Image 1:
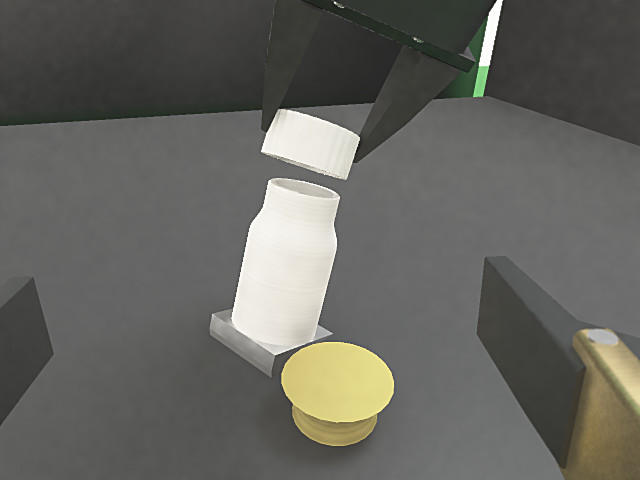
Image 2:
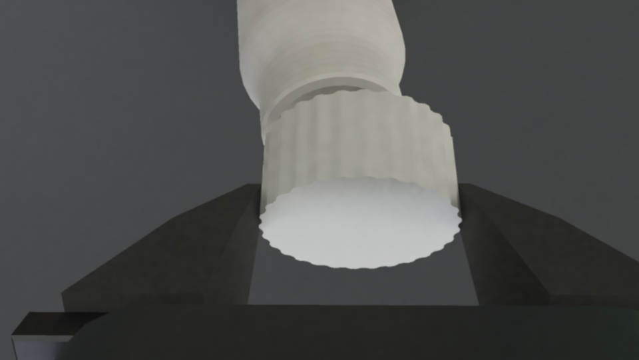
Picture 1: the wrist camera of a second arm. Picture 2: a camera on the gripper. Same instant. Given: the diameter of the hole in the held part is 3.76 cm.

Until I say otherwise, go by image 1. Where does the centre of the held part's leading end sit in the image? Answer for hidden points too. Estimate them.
(303, 166)

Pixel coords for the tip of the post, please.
(304, 187)

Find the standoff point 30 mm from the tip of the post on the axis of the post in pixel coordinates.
(318, 128)

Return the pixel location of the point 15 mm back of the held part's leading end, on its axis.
(313, 136)

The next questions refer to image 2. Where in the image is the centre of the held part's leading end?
(357, 148)

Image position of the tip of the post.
(334, 131)

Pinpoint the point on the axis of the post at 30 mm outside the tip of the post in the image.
(351, 227)

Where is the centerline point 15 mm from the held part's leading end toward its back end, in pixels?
(358, 205)

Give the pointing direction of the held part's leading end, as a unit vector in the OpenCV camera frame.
[0.01, -0.85, 0.52]

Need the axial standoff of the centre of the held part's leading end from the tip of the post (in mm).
11.4 mm

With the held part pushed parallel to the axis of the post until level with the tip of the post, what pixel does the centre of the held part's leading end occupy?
(350, 115)

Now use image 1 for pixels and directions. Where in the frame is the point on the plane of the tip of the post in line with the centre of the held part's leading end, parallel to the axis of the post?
(298, 188)

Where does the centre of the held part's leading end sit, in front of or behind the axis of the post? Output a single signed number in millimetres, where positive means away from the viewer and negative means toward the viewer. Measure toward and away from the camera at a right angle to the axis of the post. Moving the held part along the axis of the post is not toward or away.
-5.8

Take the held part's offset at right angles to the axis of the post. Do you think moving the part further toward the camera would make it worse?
Yes

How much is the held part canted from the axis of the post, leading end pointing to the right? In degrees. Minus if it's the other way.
-5.0

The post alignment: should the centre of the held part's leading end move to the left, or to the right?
right

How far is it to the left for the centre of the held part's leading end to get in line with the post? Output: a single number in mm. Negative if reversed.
-2.8

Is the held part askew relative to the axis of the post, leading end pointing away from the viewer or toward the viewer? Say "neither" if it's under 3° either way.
toward

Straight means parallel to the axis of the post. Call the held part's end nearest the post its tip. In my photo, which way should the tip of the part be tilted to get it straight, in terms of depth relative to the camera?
Away from the camera
